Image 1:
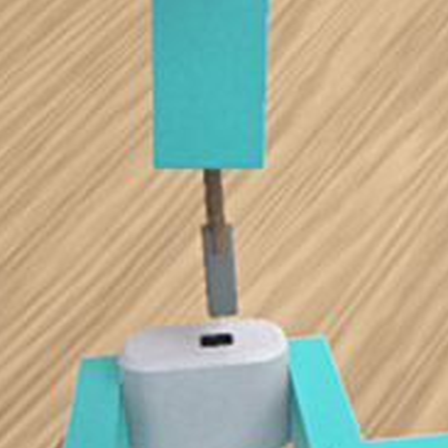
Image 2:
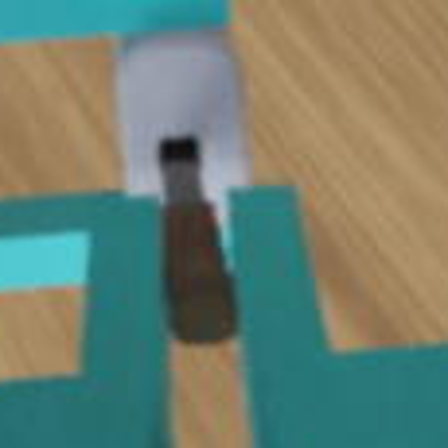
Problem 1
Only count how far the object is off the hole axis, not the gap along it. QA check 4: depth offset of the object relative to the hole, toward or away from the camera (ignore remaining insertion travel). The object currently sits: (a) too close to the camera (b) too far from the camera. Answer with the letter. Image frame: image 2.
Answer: b
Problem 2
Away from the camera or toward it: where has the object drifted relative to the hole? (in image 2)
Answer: Away from it
